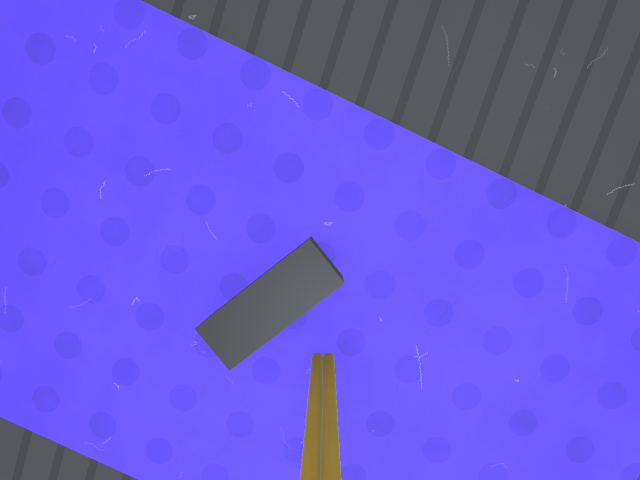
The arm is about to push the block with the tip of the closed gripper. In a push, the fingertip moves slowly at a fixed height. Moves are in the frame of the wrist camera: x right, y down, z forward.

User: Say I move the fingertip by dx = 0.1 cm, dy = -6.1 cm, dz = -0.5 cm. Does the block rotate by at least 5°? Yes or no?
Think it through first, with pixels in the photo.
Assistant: The push goes from [323, 364] to [325, 243].
In the photo, it goes mostly up.
The center of mass is at [272, 300].
The push's line passes right of the center of mass.
Pushing up, right of the center of mass, turns it counterclockwise.
Answer: Yes
